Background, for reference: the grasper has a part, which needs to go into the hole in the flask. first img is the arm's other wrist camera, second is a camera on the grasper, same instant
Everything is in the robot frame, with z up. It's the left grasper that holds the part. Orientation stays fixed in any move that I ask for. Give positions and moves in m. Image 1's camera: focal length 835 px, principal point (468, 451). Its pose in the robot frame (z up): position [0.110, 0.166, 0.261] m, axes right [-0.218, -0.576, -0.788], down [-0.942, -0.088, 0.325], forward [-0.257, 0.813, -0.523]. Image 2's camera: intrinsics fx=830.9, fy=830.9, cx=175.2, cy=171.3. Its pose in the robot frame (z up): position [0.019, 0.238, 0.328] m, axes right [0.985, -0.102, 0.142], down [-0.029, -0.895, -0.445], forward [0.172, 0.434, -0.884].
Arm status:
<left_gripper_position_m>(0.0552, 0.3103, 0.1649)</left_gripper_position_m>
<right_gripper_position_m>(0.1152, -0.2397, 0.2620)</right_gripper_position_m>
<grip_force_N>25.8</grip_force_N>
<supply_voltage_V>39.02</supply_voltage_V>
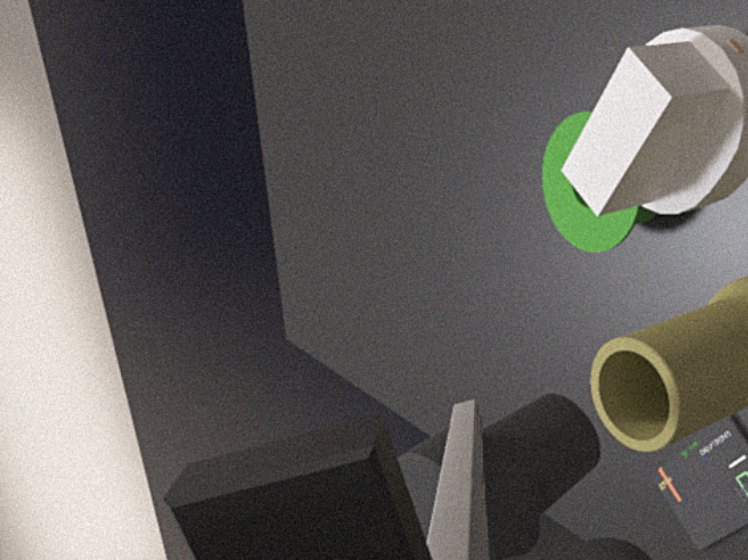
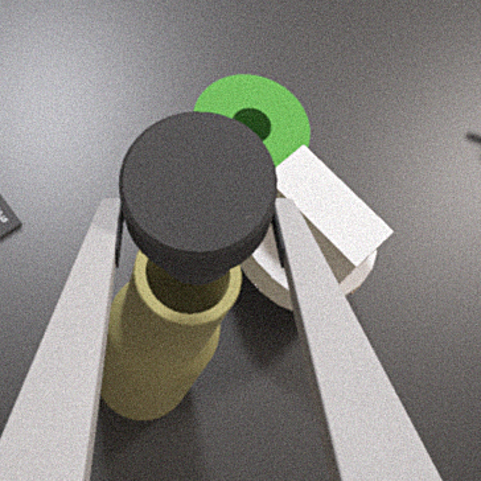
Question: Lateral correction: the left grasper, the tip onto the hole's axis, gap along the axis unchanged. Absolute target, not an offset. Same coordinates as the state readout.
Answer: (0.0569, 0.3114, 0.1649)
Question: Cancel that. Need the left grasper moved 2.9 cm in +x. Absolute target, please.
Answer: (0.0842, 0.3103, 0.1649)
